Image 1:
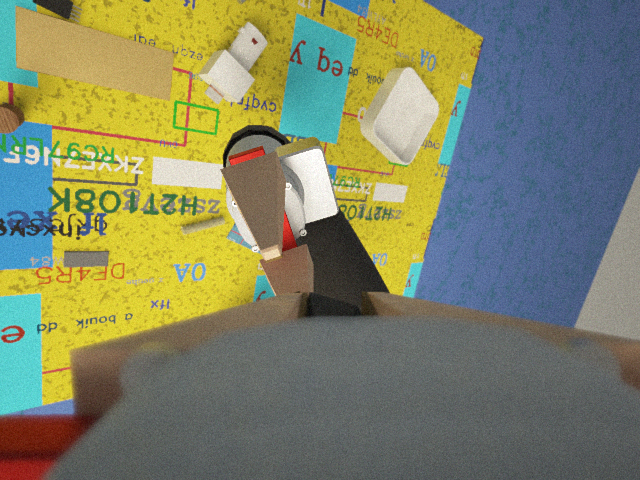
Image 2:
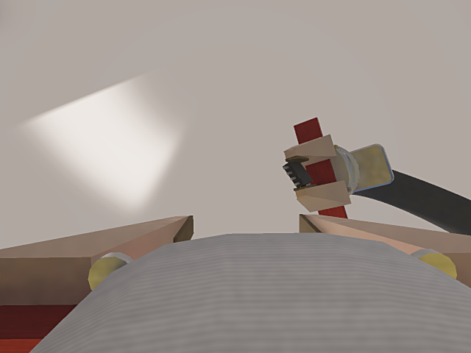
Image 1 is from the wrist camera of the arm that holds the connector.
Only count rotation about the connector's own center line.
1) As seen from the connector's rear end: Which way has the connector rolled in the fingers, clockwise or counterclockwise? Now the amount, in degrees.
Clockwise, 18°
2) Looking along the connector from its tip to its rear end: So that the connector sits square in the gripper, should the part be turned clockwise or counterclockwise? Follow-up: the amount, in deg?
Clockwise, 18°
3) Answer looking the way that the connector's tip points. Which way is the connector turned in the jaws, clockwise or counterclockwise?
Clockwise
